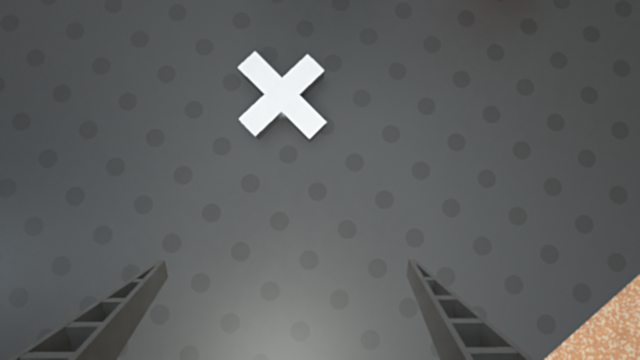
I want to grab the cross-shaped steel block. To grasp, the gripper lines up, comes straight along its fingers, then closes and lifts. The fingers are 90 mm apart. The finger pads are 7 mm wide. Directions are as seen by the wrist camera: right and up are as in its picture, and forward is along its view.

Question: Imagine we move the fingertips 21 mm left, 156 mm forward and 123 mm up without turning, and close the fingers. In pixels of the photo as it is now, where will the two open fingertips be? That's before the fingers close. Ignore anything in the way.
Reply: (230, 76) and (333, 76)

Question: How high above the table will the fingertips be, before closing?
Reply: 13 mm

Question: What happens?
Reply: It's held firmly, and lifts cleanly.

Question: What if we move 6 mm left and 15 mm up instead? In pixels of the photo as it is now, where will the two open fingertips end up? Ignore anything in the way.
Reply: (149, 228) and (390, 227)

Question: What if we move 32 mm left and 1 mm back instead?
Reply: (76, 269) and (321, 268)

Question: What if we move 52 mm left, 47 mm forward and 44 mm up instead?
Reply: (110, 159) and (283, 159)

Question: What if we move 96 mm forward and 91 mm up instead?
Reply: (235, 94) and (368, 95)

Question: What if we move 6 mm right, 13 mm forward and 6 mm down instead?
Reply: (197, 274) and (414, 273)

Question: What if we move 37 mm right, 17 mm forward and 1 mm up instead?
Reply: (272, 256) and (481, 255)

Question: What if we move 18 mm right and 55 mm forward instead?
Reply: (249, 240) and (412, 239)
